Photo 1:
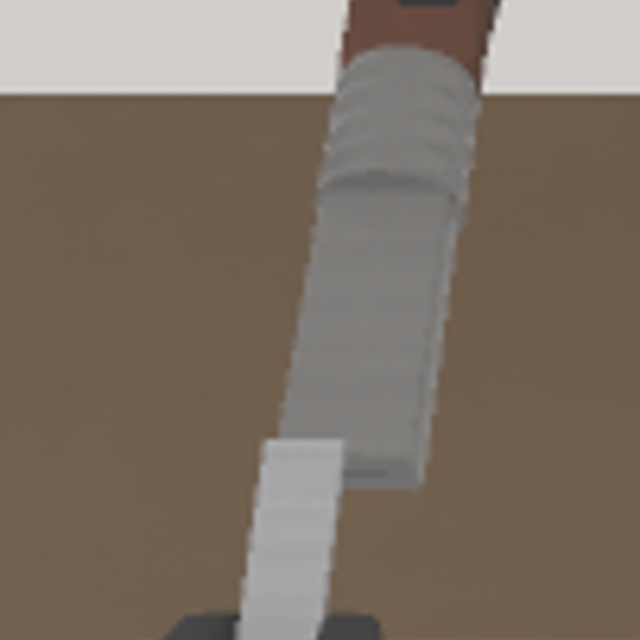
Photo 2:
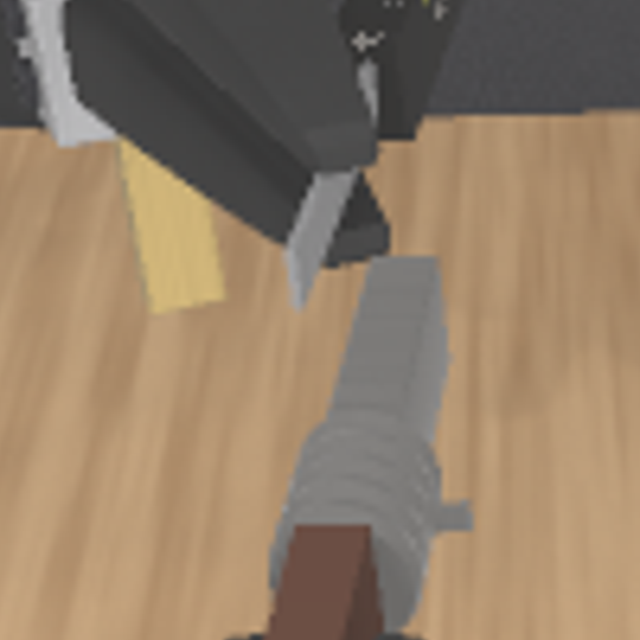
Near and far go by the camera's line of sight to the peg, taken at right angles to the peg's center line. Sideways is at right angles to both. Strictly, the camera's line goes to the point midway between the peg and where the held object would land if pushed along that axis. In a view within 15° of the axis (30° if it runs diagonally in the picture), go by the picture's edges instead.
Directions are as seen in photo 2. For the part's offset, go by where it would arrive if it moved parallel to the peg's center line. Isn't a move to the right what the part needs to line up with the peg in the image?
No
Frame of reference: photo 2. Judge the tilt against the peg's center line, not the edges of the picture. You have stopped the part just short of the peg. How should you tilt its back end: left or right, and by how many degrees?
Left, 2°
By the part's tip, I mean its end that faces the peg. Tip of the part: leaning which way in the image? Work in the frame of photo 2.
Left
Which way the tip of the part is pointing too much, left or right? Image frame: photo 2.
It points too much to the left.
